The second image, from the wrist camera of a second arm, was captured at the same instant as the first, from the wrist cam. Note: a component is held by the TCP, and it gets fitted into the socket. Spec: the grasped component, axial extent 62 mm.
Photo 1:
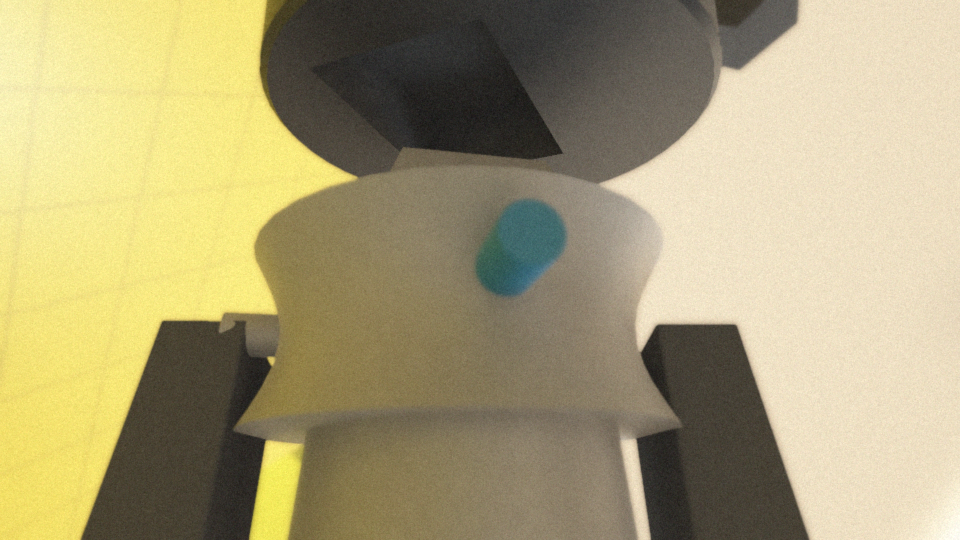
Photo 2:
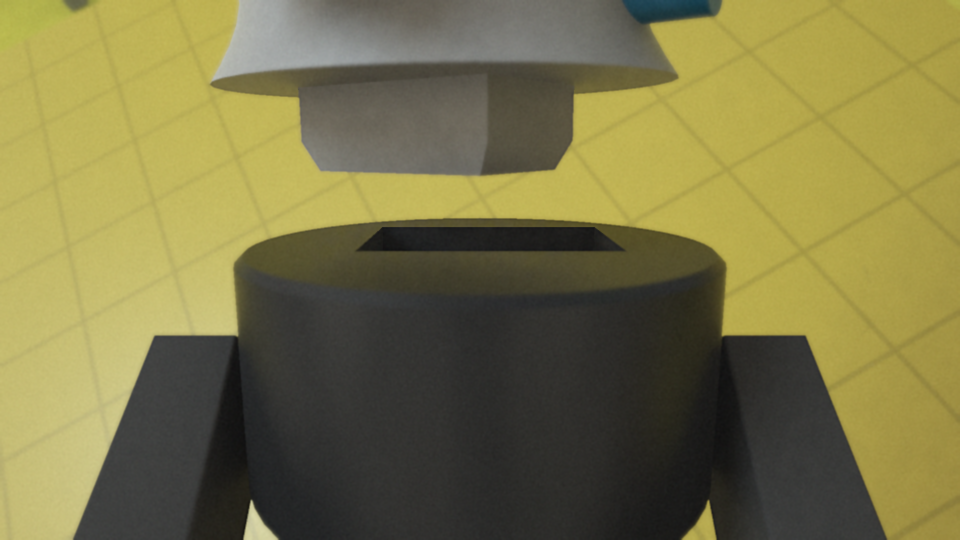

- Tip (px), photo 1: [456, 198]
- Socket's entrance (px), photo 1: [450, 115]
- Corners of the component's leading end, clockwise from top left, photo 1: [402, 147], [545, 161], [496, 236], [386, 228]
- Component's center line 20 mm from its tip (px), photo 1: [455, 349]
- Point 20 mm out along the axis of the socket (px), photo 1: [448, 267]
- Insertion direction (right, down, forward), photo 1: [0.00, -0.95, 0.32]
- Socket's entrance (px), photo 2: [489, 237]
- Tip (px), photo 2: [437, 170]
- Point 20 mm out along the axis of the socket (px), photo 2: [490, 70]
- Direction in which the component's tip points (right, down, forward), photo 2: [0.01, 0.98, 0.19]
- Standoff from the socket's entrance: 8.2 mm
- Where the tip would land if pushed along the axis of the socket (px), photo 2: [438, 235]
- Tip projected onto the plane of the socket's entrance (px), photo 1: [457, 143]

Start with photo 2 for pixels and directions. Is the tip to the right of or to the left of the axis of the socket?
Left

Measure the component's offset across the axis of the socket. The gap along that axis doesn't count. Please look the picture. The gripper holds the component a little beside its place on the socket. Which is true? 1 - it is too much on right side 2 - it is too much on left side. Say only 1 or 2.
2

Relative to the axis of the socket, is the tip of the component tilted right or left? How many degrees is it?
Right, 0.3°

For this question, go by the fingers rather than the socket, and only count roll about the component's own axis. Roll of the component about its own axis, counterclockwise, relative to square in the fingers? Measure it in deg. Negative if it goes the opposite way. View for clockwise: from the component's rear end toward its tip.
-9.8

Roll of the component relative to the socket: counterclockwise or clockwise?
Clockwise

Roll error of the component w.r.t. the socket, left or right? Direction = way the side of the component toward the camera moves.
Left

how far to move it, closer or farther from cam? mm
closer, 2.2 mm

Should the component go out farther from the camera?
No

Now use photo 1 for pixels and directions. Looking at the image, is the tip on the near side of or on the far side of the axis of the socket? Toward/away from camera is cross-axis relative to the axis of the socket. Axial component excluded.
Far side

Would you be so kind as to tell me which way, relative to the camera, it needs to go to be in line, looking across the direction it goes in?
Toward the camera
